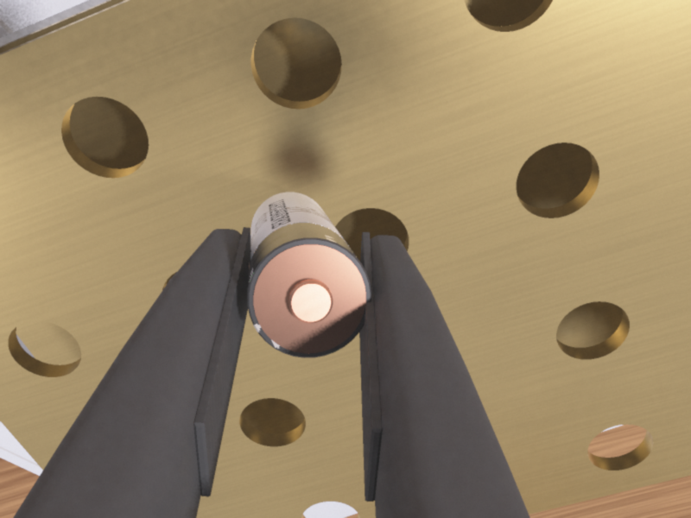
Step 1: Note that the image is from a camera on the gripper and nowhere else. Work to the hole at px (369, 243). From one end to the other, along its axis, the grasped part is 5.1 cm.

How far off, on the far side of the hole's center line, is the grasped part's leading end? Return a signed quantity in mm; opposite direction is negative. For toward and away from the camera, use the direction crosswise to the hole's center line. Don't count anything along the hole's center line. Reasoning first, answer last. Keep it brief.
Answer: Tip at (289, 230), hole at (369, 243)
Gap along the axis ≈ 15.5 mm
Pushed straight in, it lands at (294, 194)
Its miss has a component of 47.0 px towards the camera
Scale that way ≈ 4.23 px/mm
Offset = 47.0 / 4.23 = 11.1 mm
Final answer: -11.1
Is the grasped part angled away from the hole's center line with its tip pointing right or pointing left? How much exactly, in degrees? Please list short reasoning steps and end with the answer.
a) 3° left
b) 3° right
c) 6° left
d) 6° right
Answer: Tip at (289, 230)
50 mm back along its center line: (310, 299)
If it were straight, that would be at (263, 424)
The difference has a component of 47.5 px right
At about 8.47 px/mm, that's 47.5 / 8.47 = 5.6 mm
Its rear end leans asin(5.6 / 50) = 6° that way, so its tip points left
Final answer: c
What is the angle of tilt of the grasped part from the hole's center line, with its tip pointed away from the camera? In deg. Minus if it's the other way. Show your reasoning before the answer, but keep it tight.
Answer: If it were straight, the grasped part would be seen about 29° from end-on
It's seen about 10° from end-on
Its rear end leans 29 - 10 = 19° towards the camera, so its tip points away from the camera
Final answer: +19
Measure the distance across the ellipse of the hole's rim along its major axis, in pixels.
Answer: 78 px
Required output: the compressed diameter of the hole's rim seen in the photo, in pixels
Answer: 68 px
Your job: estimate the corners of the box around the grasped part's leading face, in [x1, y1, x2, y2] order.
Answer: [251, 191, 328, 267]
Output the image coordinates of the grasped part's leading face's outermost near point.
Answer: (288, 191)
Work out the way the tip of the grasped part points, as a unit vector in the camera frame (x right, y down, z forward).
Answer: [-0.13, -0.20, 0.97]
